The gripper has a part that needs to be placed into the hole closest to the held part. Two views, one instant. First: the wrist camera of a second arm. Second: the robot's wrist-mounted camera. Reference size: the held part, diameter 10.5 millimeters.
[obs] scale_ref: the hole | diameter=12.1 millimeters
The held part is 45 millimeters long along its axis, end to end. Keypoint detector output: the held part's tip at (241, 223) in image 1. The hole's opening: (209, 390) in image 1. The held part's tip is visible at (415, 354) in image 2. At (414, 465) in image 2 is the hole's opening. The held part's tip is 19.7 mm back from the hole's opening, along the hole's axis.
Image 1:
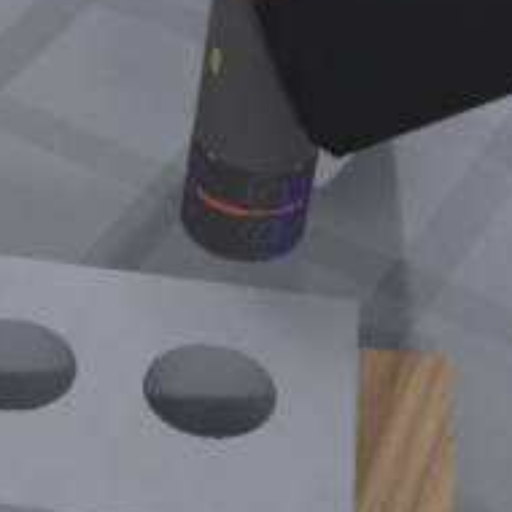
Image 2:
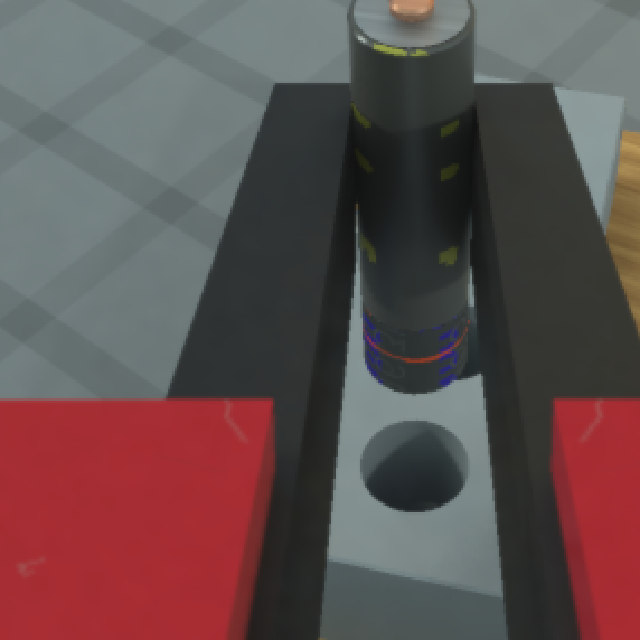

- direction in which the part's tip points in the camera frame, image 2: [0.01, 0.75, 0.66]
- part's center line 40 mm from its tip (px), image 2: (412, 48)
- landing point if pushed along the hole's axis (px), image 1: (215, 389)
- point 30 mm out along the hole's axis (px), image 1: (250, 129)
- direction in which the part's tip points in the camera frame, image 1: [-0.04, 0.75, 0.66]
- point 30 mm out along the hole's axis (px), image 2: (414, 282)
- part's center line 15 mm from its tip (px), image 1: (265, 84)
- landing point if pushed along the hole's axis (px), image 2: (415, 469)
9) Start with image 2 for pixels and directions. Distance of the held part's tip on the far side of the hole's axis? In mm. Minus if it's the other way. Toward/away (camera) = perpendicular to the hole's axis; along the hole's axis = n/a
-1
